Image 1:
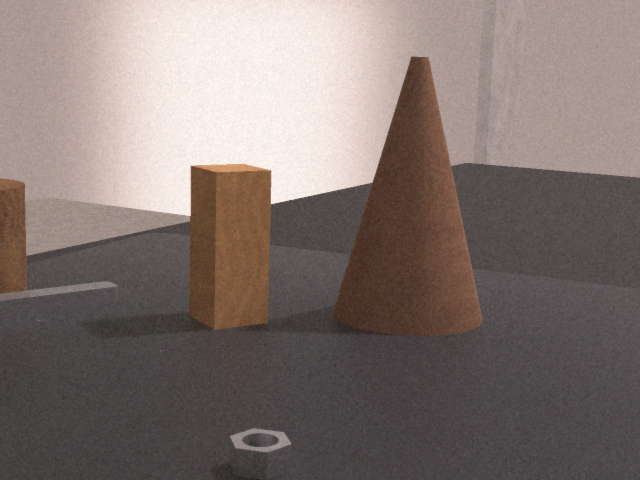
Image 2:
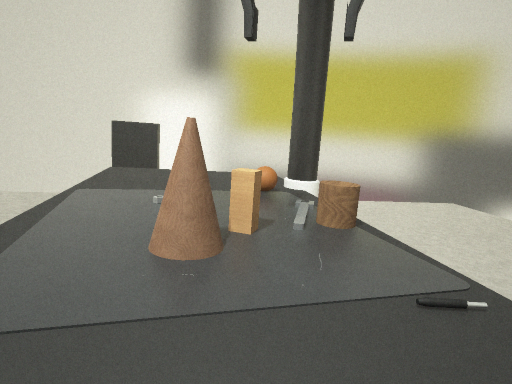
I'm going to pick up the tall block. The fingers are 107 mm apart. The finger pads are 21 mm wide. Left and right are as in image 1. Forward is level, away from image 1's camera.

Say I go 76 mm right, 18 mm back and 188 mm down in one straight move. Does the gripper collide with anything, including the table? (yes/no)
no
